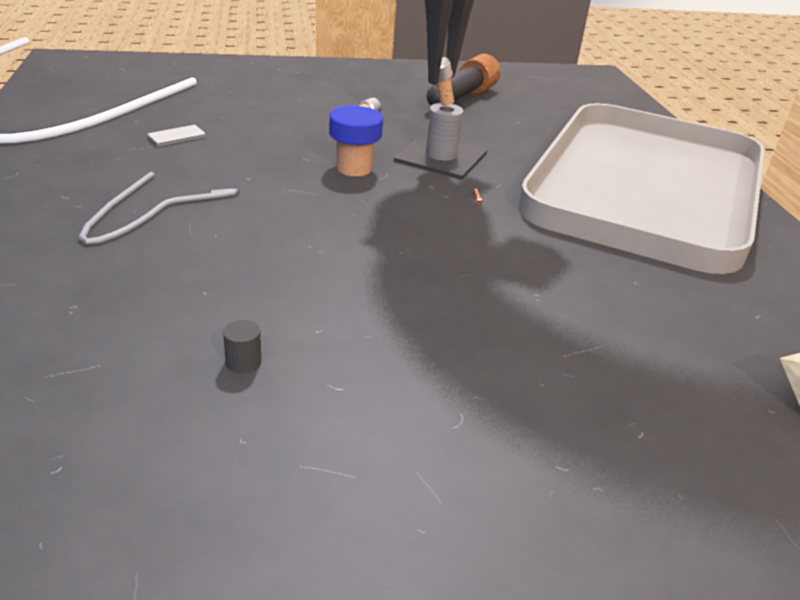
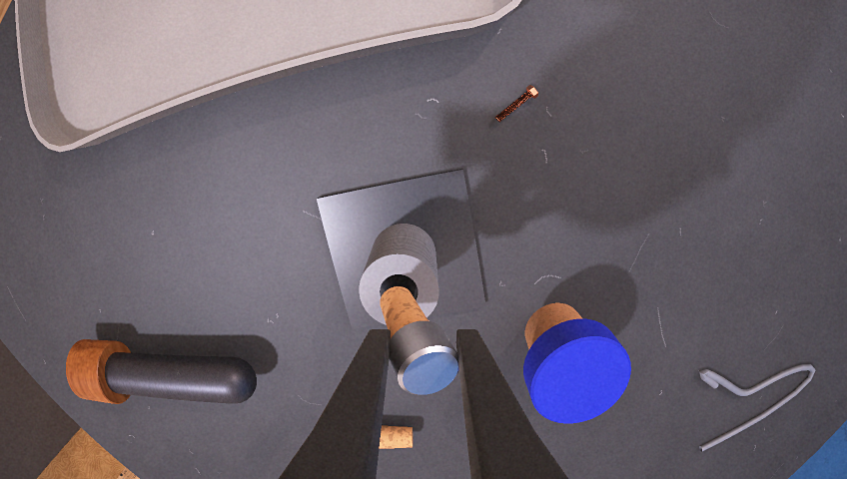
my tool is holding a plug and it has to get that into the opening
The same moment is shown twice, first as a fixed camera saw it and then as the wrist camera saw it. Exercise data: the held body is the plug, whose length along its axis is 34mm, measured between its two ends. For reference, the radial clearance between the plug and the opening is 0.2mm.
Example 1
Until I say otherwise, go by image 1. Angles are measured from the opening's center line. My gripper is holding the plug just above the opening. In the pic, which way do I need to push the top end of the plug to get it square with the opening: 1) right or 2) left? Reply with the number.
1
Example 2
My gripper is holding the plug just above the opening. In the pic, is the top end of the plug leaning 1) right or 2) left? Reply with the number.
2
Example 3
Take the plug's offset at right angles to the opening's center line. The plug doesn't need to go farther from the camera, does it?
No, it doesn't.
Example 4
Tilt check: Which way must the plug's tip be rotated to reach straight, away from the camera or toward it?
The tip must be rotated 11° toward the camera.
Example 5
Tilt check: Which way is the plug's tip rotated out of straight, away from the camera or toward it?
The tip is rotated 11° away from the camera.
